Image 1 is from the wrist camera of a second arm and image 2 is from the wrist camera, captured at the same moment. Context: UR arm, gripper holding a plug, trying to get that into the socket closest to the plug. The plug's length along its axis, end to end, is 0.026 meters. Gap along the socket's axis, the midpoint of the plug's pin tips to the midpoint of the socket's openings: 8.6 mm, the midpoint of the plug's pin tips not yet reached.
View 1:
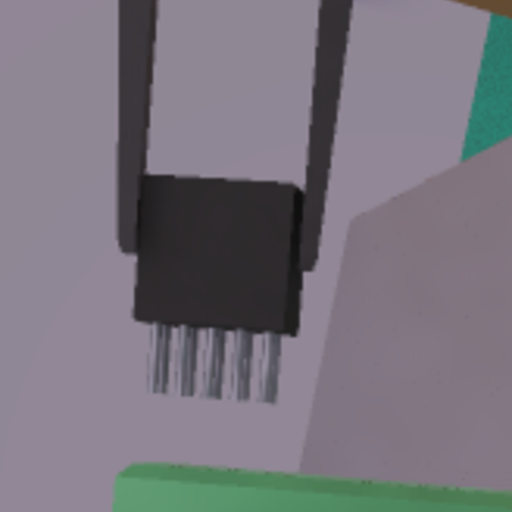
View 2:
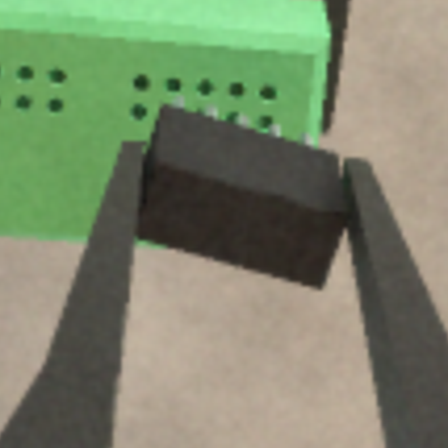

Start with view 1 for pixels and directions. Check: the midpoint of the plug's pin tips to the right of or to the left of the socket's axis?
Left
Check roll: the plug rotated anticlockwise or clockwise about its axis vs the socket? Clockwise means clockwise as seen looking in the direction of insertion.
Clockwise
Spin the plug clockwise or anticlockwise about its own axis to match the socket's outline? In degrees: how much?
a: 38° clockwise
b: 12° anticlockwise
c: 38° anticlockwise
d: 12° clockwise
b
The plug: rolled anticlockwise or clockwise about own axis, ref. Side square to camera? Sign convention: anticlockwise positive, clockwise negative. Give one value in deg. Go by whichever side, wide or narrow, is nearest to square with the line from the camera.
-17
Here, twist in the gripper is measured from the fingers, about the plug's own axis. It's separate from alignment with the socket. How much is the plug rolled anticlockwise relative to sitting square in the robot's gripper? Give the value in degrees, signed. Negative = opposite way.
-12
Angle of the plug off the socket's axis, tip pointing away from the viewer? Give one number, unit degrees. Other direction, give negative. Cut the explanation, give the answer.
2
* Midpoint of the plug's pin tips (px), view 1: (211, 398)
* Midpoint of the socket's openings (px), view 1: (236, 470)
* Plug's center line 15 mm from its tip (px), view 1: (220, 274)
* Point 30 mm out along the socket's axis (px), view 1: (255, 224)
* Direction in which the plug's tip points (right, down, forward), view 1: [-0.09, 0.99, 0.09]
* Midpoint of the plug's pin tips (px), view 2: (237, 135)
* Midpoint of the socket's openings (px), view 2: (203, 103)
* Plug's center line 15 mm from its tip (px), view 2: (239, 185)
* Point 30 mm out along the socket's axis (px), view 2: (200, 213)
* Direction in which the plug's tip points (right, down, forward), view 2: [-0.04, -0.30, 0.95]
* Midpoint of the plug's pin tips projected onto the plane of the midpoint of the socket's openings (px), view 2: (236, 107)
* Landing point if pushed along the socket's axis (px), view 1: (206, 468)
